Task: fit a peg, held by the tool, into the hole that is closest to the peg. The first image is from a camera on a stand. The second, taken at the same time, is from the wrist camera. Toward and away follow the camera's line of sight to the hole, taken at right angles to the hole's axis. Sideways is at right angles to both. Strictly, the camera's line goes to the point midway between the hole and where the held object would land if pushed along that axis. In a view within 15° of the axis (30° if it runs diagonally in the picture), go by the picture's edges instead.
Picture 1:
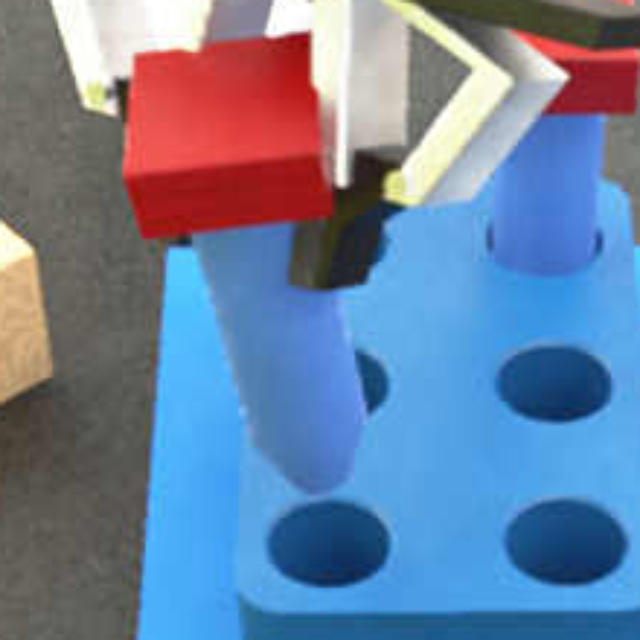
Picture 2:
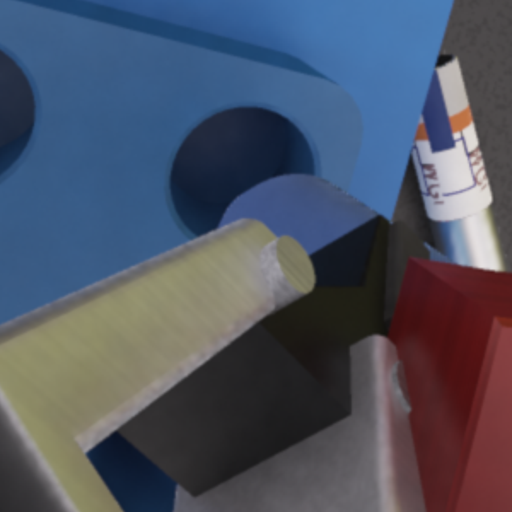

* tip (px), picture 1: (320, 471)
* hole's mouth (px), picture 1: (329, 540)
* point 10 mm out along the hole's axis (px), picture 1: (327, 505)
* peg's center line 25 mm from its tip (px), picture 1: (297, 381)
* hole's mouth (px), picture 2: (245, 179)
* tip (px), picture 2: (259, 227)
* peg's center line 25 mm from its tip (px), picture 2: (314, 277)
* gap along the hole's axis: 15.9 mm
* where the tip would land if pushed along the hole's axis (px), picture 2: (246, 201)
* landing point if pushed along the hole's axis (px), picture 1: (323, 527)

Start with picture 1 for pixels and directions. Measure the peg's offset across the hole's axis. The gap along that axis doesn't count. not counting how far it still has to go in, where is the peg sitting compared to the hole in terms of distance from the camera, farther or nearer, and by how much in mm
farther, 3.8 mm

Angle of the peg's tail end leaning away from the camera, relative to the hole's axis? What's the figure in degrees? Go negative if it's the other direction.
-2

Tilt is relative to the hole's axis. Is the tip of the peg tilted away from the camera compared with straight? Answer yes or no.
yes

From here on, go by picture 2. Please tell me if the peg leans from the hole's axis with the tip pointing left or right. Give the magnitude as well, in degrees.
8° left

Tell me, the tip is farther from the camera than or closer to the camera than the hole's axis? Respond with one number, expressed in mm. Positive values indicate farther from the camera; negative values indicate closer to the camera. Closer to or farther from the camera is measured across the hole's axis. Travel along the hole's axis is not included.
+3.7

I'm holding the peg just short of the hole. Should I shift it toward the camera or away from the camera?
I should shift it toward the camera.
